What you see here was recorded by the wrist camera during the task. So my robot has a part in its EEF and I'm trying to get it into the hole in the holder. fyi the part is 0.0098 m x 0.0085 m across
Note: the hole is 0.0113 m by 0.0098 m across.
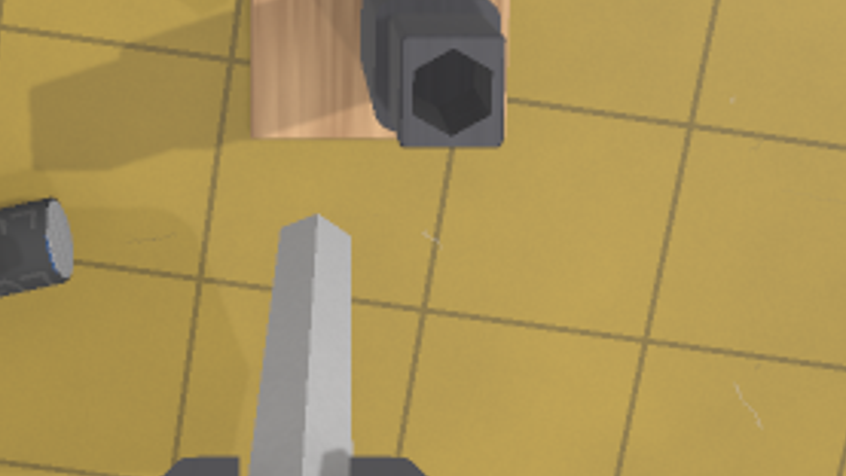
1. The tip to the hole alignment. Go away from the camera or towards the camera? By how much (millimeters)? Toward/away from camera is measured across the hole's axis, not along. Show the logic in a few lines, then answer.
Tip at [313, 249], hole at [452, 92]
Gap along the axis ≈ 6.5 mm
Pushed straight in, it lands at [312, 229]
Its miss has a component of 99.8 px away from the camera
Scale that way ≈ 7.67 px/mm
Offset = 99.8 / 7.67 = 13.0 mm
Answer: towards, 13.0 mm
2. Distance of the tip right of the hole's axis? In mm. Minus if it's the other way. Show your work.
Tip at [313, 249], hole at [452, 92]
Gap along the axis ≈ 6.5 mm
Pushed straight in, it lands at [312, 229]
Its miss has a component of 168.6 px left
Scale that way ≈ 7.99 px/mm
Offset = 168.6 / 7.99 = 21.1 mm
Answer: -21.1
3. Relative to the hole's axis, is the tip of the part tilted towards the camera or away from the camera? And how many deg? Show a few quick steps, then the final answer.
If it were straight, the part would be seen about 22° from end-on
It's seen about 27° from end-on
Its rear end leans 27 - 22 = 5° away from the camera, so its tip points towards the camera
Answer: towards, 5 degrees
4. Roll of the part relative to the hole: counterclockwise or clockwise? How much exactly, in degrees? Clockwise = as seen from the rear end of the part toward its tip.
clockwise, 6 degrees
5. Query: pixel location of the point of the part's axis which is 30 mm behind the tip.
[304, 398]
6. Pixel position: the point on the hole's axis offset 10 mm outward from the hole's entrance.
[464, 114]
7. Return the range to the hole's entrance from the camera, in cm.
13.9 cm
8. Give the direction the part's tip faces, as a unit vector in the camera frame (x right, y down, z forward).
[0.05, -0.23, 0.97]
